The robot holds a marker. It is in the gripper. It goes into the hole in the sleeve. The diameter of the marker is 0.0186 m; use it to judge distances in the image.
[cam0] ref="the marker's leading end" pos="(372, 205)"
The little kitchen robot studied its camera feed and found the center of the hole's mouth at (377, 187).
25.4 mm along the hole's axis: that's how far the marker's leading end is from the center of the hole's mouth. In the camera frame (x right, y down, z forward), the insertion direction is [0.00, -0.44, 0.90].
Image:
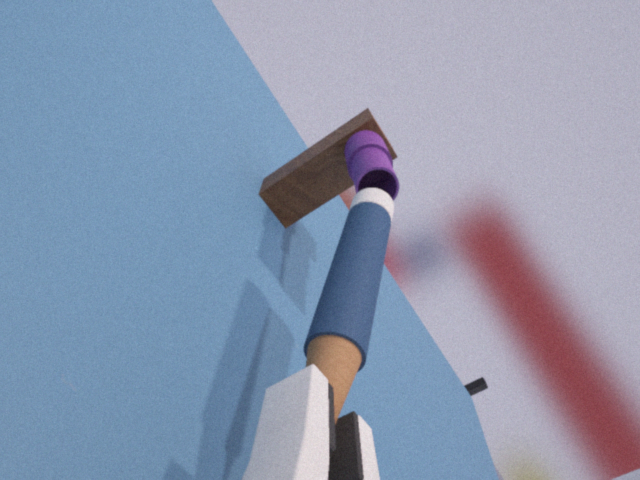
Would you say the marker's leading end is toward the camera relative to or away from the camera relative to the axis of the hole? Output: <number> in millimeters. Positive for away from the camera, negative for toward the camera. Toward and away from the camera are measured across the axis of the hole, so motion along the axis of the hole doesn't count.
-2.4
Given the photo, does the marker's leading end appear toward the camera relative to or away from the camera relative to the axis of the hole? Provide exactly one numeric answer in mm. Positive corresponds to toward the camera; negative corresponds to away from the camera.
+2.4
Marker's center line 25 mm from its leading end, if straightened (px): (379, 229)
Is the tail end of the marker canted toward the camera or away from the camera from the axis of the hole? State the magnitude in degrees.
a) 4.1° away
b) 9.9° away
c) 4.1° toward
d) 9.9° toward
a
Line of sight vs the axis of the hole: 20.9°
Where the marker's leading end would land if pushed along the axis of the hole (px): (367, 186)
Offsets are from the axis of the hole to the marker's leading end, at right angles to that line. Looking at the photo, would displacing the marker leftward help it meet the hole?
No
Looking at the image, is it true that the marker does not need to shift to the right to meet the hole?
No
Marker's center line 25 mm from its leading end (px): (364, 236)
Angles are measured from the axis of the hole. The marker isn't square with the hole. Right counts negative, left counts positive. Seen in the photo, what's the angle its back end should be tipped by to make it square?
-15.0°
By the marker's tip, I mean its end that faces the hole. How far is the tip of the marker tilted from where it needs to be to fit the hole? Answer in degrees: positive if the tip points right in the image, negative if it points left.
+15.0°
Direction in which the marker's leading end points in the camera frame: [0.22, -0.56, 0.80]
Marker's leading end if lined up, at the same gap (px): (383, 207)
